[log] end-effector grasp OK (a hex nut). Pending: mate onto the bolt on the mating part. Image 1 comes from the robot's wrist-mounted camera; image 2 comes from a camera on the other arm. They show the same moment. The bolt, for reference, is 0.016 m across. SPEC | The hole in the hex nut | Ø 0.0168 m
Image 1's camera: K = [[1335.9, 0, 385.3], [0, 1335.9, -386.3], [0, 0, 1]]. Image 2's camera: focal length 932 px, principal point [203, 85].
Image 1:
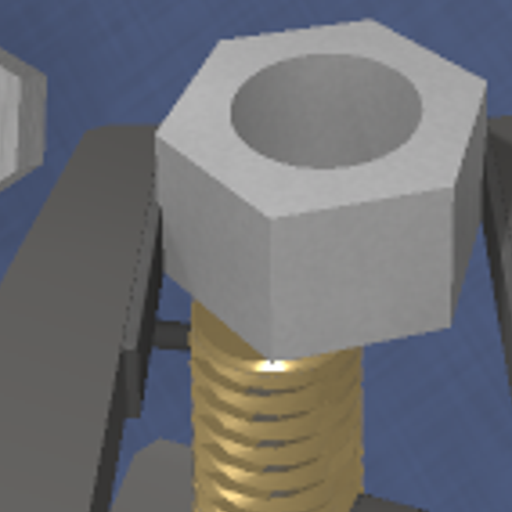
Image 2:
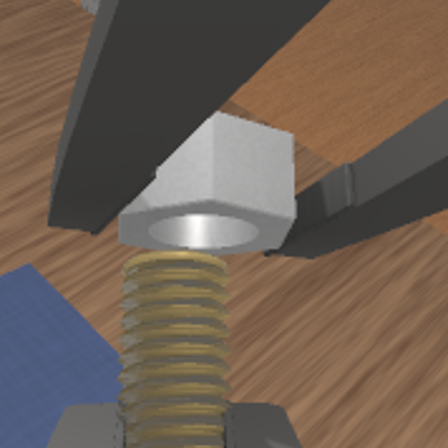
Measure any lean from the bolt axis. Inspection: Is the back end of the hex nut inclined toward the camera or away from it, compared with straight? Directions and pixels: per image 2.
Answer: The back end is inclined 2° toward the camera.
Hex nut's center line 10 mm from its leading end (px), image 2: [204, 170]
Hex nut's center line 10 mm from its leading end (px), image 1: [326, 143]
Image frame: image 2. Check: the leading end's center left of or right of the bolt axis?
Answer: Right
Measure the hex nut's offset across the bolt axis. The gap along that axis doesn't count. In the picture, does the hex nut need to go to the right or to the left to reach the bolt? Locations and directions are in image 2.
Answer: It needs to go to the left.
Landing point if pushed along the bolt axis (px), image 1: [327, 298]
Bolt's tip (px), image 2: [175, 265]
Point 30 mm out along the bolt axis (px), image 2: [177, 85]
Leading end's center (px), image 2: [203, 232]
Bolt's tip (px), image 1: [276, 303]
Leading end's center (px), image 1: [327, 241]
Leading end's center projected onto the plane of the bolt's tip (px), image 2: [203, 270]
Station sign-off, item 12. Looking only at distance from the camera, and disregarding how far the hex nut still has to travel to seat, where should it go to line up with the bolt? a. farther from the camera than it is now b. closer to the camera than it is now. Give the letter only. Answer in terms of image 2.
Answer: b
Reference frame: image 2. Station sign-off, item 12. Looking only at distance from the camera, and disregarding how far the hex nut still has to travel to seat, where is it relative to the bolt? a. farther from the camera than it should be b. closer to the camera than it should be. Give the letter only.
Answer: a
